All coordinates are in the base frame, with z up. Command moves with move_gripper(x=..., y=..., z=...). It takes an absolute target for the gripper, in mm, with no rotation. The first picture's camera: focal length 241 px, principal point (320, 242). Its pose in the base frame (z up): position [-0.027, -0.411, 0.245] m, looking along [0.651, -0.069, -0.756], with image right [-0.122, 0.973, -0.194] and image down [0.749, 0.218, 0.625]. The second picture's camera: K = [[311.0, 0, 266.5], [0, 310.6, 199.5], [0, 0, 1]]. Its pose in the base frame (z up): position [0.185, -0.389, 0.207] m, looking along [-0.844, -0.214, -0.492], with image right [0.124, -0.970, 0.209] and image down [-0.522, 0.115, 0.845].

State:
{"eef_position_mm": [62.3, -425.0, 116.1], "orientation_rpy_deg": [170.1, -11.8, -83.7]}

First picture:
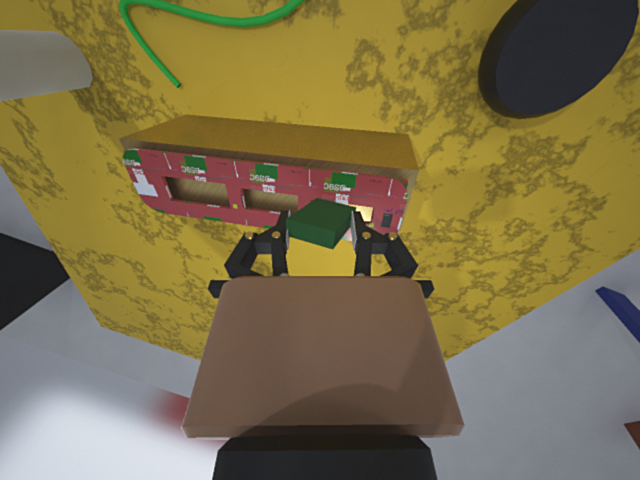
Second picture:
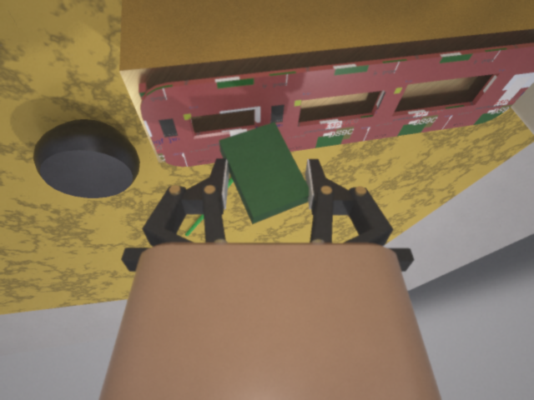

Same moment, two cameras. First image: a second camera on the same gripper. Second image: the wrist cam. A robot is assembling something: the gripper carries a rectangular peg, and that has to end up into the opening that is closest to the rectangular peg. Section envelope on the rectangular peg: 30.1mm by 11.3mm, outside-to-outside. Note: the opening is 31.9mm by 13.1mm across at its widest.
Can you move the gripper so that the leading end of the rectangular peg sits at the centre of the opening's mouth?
move_gripper(x=66.3, y=-414.3, z=110.1)

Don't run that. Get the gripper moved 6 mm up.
move_gripper(x=62.3, y=-425.0, z=122.1)

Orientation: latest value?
[170.1, -11.8, -83.7]
